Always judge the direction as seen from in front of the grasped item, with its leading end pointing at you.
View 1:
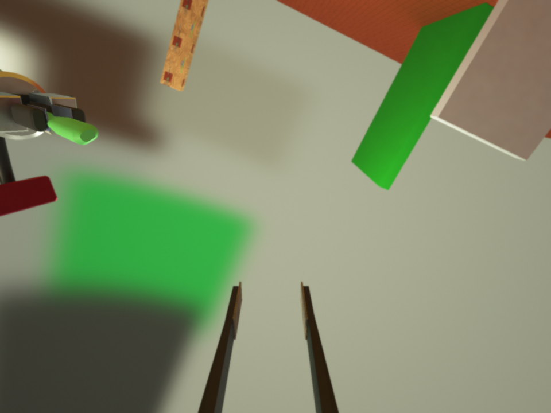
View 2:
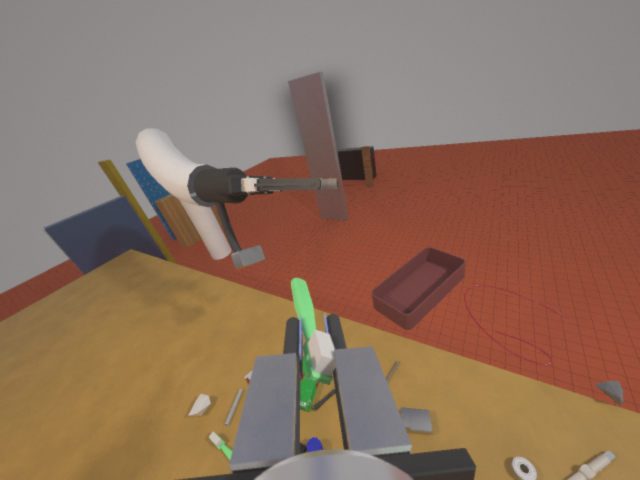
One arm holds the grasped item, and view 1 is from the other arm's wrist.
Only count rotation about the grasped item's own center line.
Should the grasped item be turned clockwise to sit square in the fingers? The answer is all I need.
yes
